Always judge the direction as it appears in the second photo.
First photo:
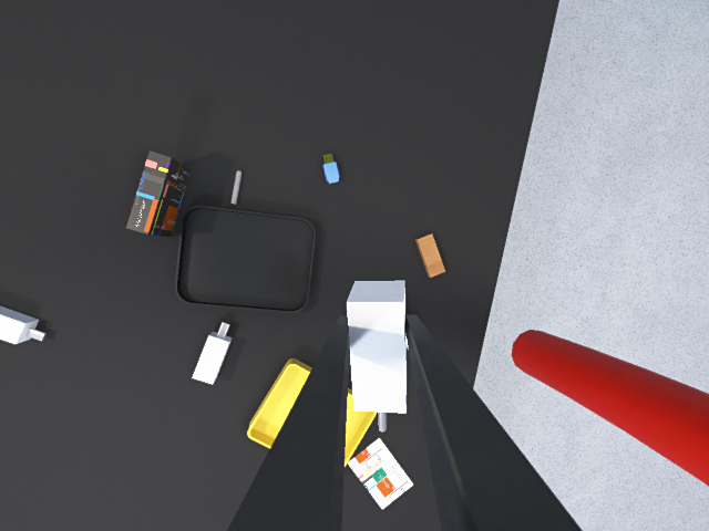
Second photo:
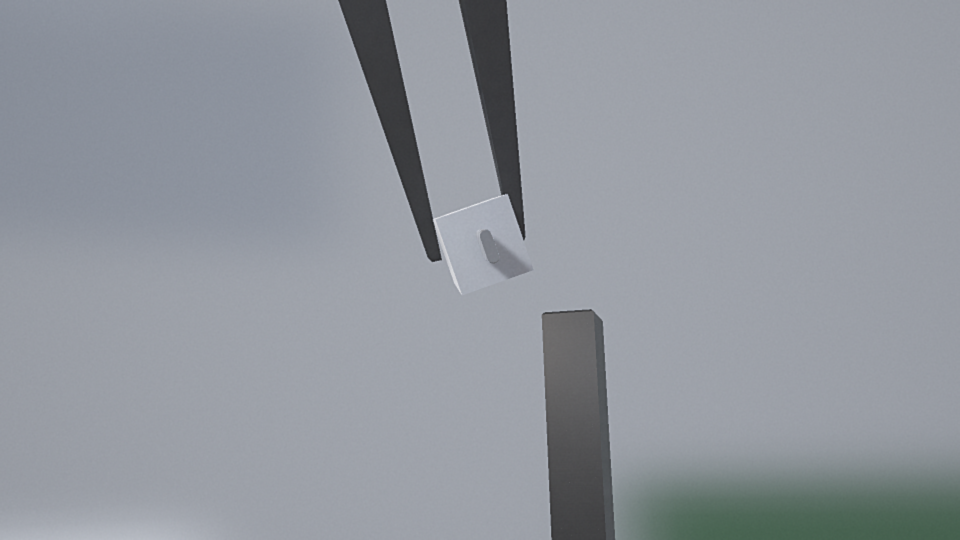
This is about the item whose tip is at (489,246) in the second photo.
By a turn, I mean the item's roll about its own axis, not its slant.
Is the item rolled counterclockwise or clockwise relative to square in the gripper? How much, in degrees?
7° counterclockwise
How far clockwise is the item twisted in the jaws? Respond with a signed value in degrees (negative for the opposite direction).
-7
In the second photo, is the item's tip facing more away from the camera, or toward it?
toward
